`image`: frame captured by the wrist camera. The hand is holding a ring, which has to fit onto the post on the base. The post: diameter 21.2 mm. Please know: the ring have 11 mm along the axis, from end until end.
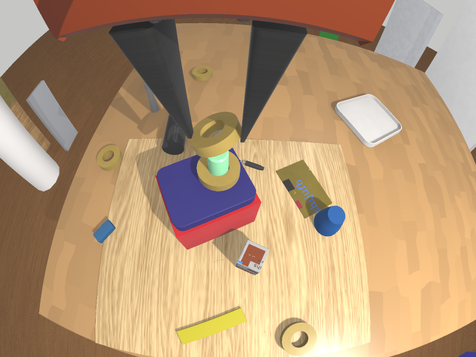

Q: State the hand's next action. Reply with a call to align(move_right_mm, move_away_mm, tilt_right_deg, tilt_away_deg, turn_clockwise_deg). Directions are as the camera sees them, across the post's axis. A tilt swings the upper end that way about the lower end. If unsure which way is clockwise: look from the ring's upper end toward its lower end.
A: align(-0.6, 0.1, 22, -14, 0)
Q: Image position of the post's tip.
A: (217, 152)
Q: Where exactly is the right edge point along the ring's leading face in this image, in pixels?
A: (242, 129)
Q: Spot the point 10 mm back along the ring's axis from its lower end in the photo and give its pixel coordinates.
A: (212, 129)
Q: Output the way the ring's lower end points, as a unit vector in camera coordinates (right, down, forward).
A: [0.35, 0.61, 0.71]
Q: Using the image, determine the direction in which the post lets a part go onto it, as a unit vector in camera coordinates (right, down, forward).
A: [-0.05, 0.48, 0.88]
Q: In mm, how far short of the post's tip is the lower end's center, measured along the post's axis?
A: 21.0 mm
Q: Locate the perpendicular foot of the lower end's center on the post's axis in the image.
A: (216, 138)
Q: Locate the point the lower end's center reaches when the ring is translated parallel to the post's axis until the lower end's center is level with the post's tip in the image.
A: (218, 152)
